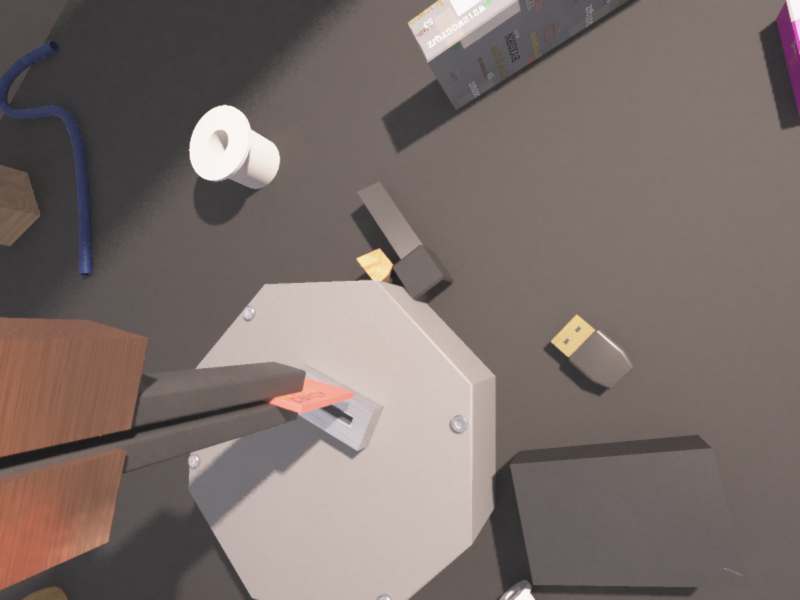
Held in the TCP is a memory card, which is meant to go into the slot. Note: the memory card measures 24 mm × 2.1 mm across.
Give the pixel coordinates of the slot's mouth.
(323, 405)

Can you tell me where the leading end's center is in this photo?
(323, 385)

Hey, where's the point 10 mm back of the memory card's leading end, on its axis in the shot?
(307, 389)

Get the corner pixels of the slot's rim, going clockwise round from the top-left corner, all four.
(298, 386), (352, 417), (349, 425), (295, 394)

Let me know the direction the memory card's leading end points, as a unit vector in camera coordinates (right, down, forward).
[0.35, 0.07, 0.93]

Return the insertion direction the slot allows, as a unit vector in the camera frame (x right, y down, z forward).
[0.39, 0.08, 0.92]

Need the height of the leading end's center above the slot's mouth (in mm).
8

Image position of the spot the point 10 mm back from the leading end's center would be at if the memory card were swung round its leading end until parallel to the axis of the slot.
(306, 388)

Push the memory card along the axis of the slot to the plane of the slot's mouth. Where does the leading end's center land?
(335, 383)

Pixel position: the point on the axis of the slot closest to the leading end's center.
(310, 408)

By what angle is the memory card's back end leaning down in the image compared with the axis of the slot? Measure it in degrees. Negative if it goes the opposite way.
1

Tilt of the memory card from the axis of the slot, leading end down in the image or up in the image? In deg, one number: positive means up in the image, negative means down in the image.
1

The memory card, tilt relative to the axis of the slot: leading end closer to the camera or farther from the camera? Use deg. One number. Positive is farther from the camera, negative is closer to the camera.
2

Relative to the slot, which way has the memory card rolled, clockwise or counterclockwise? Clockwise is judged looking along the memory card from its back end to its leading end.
Counterclockwise

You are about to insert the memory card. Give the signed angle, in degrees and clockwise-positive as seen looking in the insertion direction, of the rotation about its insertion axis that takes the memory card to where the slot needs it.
+11°

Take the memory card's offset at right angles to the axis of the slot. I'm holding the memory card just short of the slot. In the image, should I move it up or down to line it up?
down

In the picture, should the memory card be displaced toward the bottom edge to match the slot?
Yes

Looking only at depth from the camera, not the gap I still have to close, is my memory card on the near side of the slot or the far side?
It's on the near side.

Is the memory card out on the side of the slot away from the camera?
No
